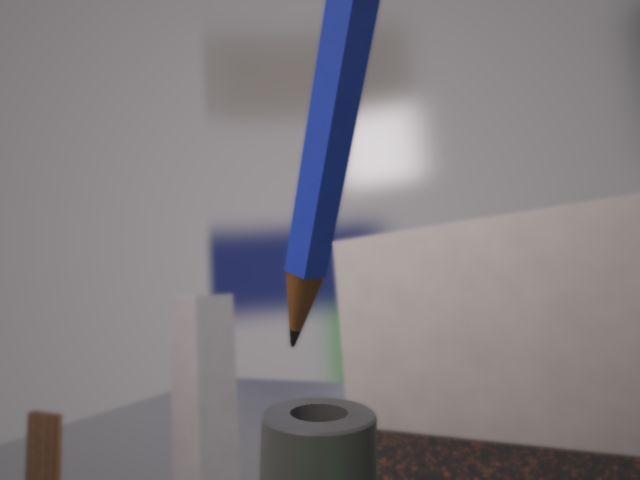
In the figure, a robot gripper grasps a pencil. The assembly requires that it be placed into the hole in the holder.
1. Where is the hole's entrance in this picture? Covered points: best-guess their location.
(318, 412)
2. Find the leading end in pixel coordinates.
(292, 345)
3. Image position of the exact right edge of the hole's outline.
(347, 412)
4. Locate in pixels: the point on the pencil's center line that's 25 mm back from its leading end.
(310, 242)
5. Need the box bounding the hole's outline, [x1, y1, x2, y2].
[289, 403, 347, 421]
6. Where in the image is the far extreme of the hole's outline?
(317, 403)
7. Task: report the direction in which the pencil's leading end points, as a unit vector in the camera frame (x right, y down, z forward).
[-0.17, 0.93, 0.33]
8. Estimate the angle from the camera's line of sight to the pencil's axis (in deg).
54°
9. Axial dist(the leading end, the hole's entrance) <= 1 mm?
no
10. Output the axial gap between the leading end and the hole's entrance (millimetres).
9.2 mm
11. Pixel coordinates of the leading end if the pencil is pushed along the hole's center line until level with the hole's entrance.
(291, 388)
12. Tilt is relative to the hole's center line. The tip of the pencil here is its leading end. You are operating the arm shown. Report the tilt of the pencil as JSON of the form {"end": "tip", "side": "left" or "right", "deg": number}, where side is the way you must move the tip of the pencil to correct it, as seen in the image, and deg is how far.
{"end": "tip", "side": "right", "deg": 9}
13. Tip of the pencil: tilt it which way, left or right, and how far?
9° to the right
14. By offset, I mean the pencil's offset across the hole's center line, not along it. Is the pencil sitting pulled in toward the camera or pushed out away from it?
Pushed out away from the camera, 16.8 mm.
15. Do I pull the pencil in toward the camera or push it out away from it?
Pull it in toward the camera, 16.8 mm.
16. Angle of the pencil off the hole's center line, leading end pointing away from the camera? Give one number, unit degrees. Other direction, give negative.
28
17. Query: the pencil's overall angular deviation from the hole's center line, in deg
30°
